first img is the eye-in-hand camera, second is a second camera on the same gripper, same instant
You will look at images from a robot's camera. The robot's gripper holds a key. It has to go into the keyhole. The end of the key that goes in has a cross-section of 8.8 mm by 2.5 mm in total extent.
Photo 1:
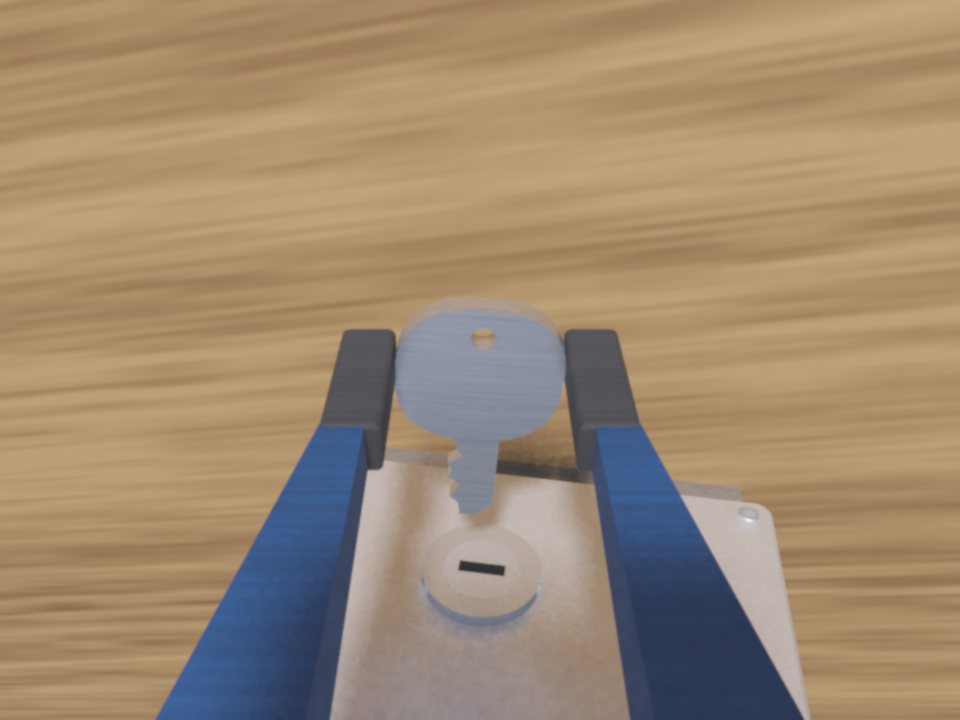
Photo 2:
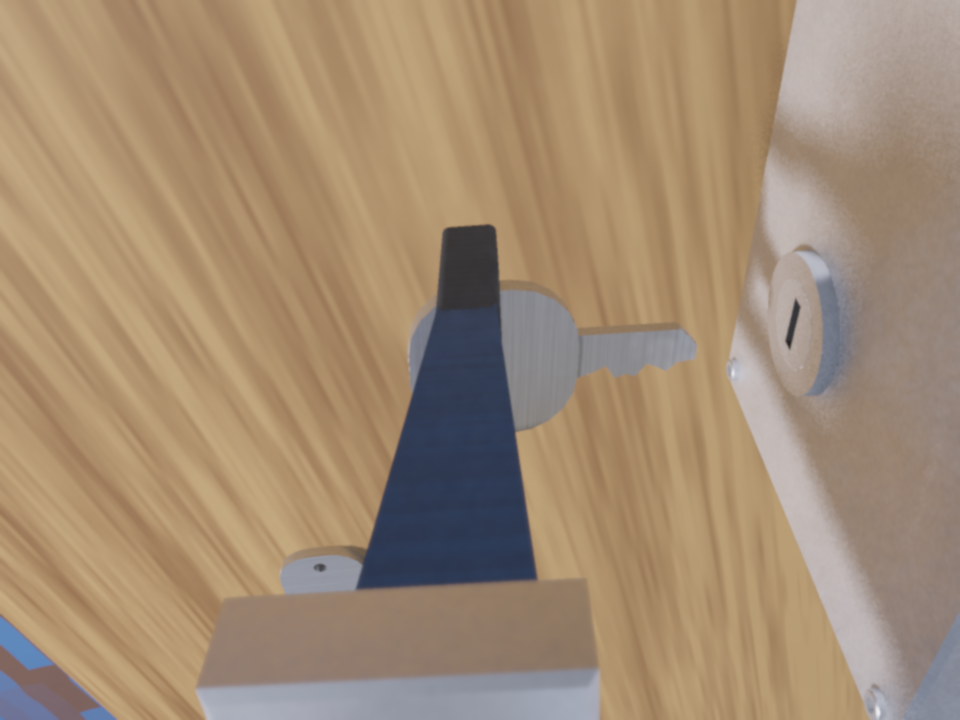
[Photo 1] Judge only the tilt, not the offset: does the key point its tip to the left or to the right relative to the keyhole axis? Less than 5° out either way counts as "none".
none
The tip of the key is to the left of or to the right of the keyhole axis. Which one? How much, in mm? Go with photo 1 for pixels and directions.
Left, 3 mm
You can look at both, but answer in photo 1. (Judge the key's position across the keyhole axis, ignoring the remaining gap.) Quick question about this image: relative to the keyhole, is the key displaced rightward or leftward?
It's displaced leftward.
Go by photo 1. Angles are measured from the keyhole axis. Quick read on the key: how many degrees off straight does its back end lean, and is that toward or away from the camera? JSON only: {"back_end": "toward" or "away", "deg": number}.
{"back_end": "toward", "deg": 3}
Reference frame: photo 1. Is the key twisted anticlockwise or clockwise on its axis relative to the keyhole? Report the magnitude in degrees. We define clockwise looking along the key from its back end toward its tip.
Anticlockwise, 7°
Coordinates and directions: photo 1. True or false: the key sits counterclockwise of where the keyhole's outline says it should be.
True.
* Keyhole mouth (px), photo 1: [481, 568]
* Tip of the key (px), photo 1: [466, 509]
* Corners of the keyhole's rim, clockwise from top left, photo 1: [459, 560], [505, 565], [504, 576], [457, 570]
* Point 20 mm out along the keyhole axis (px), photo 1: [485, 493]
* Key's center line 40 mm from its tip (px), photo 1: [483, 338]
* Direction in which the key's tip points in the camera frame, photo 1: [-0.07, 0.78, 0.63]
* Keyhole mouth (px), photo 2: [792, 324]
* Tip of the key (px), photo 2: [693, 347]
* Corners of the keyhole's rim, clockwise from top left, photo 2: [795, 296], [801, 306], [790, 351], [785, 341]
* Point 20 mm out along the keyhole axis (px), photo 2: [669, 332]
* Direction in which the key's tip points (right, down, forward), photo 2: [0.99, -0.06, 0.09]
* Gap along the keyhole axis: 16 mm
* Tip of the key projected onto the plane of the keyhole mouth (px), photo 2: [789, 341]
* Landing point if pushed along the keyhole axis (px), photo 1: [464, 567]
